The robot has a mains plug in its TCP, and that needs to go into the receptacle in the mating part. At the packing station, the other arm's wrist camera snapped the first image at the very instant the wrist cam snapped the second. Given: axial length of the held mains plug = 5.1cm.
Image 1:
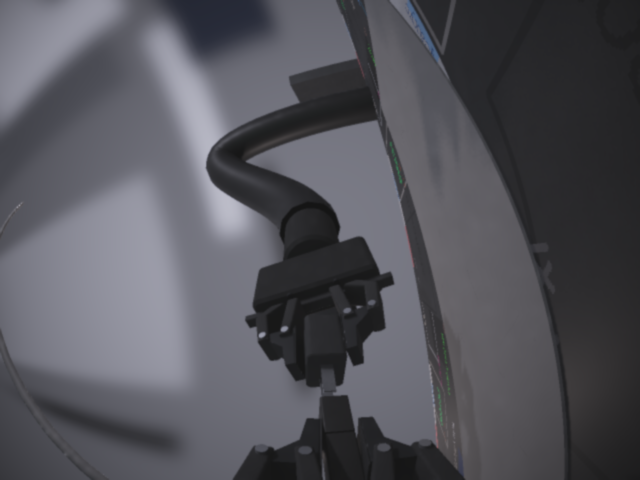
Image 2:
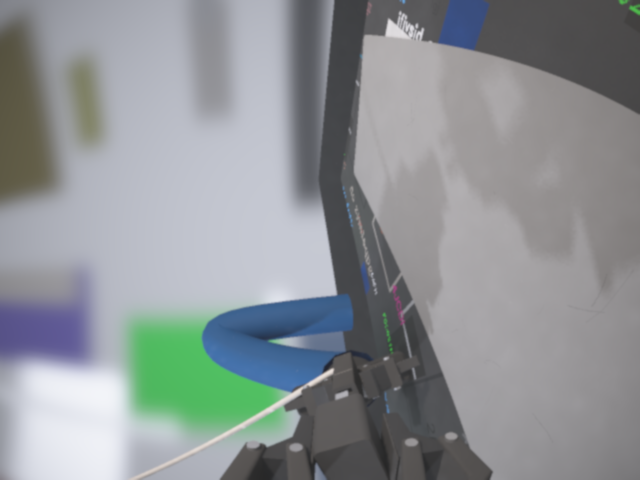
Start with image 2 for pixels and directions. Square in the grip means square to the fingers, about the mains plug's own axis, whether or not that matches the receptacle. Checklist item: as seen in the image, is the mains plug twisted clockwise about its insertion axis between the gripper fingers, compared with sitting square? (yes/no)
No

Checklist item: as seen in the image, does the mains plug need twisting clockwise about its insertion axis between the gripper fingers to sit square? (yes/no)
Yes

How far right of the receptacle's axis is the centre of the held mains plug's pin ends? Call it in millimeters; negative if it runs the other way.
-1.7

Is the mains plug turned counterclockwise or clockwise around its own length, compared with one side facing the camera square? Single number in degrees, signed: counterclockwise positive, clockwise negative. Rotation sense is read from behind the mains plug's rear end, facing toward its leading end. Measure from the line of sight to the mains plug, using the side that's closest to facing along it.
15

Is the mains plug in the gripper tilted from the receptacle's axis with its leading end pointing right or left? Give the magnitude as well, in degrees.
Left, 2°

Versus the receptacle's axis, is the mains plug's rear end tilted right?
Yes

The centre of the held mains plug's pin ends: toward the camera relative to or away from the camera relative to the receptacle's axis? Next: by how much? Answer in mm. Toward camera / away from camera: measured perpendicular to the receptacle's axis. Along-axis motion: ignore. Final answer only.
Toward, 4.3 mm

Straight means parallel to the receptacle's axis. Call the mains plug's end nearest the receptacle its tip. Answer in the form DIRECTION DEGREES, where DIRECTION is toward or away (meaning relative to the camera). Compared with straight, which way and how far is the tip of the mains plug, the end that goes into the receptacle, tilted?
toward 3

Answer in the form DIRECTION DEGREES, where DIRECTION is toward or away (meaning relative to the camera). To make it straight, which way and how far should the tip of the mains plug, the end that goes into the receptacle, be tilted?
away 3

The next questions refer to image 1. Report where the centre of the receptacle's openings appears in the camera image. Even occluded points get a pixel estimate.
(332, 408)

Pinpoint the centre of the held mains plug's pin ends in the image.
(329, 399)

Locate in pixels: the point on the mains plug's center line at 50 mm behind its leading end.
(321, 332)

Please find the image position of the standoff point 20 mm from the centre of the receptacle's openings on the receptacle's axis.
(328, 378)

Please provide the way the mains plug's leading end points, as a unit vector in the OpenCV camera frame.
[0.07, 0.43, -0.90]

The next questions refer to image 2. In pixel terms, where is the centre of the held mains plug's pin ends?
(346, 403)

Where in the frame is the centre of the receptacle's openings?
(349, 401)

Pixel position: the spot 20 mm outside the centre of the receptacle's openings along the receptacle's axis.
(350, 420)

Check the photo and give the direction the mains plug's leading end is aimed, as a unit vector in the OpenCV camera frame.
[0.03, -0.01, 1.00]

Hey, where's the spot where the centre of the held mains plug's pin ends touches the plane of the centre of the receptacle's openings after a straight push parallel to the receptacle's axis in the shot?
(346, 394)

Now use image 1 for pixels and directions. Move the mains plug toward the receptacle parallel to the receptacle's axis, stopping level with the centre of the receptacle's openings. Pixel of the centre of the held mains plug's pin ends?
(331, 414)

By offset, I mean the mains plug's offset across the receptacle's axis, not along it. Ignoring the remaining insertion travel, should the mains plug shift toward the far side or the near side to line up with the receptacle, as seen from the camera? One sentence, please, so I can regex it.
It should shift toward the near side.

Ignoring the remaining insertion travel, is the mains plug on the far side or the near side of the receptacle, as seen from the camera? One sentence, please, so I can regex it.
It is on the far side.
